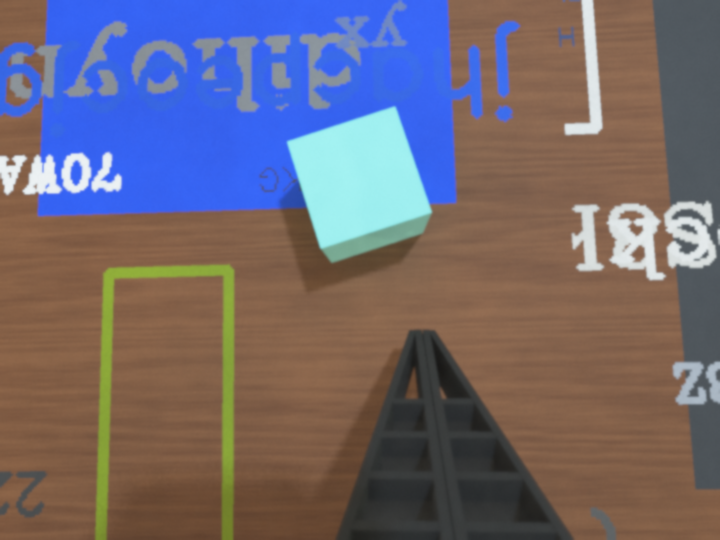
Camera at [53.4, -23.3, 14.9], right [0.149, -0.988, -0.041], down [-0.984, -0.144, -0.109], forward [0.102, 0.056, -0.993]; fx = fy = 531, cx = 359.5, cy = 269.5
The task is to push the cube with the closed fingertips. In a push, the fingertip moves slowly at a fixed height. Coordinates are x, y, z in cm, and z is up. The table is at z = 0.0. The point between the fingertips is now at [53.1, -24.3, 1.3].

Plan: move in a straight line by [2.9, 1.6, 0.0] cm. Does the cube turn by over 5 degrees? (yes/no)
no

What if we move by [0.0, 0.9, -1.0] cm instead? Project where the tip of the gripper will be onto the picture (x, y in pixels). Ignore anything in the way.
[384, 340]

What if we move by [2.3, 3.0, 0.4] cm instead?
[315, 237]

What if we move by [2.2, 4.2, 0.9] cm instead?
[266, 232]

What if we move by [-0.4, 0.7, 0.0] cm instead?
[390, 356]
